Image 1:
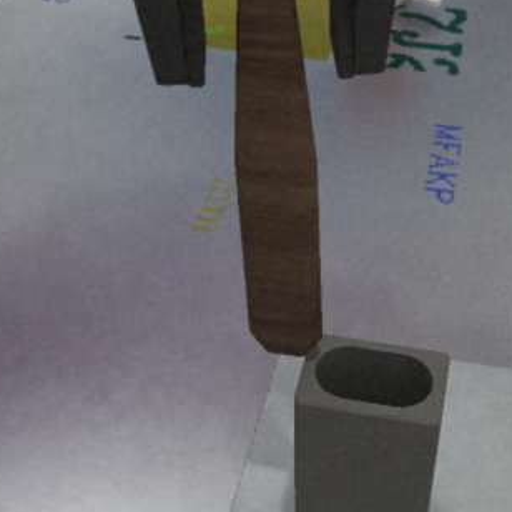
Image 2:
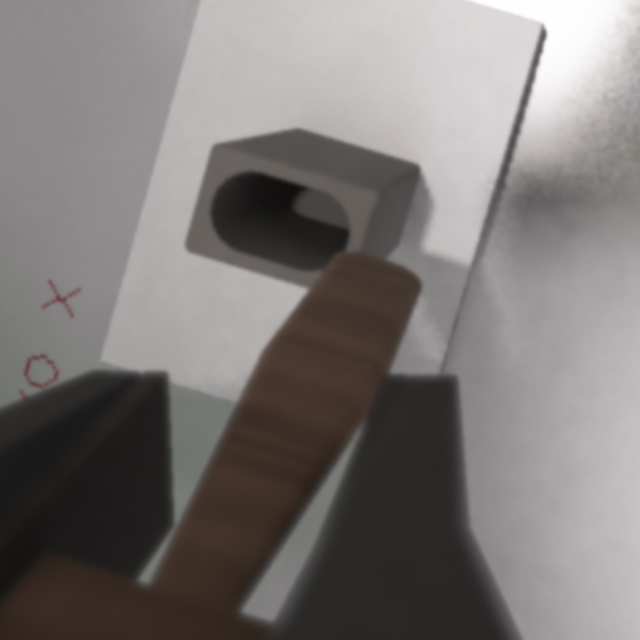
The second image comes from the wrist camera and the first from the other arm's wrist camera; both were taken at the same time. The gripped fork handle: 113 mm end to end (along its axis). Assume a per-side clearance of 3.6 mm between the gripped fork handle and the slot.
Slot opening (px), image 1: (373, 375)
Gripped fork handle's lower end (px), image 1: (286, 349)
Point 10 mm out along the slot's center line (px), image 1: (376, 334)
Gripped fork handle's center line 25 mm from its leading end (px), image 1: (279, 229)
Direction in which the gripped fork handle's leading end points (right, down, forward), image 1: [0.02, 0.81, 0.58]
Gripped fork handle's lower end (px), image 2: (381, 268)
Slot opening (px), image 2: (280, 221)
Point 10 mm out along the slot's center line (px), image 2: (257, 232)
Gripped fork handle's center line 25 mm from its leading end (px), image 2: (345, 331)
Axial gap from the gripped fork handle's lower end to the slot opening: 0.8 mm
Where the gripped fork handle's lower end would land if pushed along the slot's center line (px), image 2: (382, 267)
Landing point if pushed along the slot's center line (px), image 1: (286, 352)

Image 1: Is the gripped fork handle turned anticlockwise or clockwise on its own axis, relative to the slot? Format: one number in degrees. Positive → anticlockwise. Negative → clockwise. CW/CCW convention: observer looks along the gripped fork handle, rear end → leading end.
-2

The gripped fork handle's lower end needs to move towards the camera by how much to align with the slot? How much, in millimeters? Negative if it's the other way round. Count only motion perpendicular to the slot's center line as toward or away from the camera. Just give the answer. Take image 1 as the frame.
+4.5

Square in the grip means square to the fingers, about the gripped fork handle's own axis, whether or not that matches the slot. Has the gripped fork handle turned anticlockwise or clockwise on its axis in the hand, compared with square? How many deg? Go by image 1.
18° clockwise

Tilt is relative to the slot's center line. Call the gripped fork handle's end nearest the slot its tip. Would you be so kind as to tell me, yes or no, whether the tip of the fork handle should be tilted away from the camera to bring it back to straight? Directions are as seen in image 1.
Yes

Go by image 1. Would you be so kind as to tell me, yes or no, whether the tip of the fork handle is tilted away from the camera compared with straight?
No

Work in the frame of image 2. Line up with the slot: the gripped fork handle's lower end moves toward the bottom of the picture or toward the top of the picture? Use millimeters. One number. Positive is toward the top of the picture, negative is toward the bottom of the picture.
+6.2

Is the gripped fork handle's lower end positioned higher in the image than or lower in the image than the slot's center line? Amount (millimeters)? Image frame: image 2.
6.2 mm lower
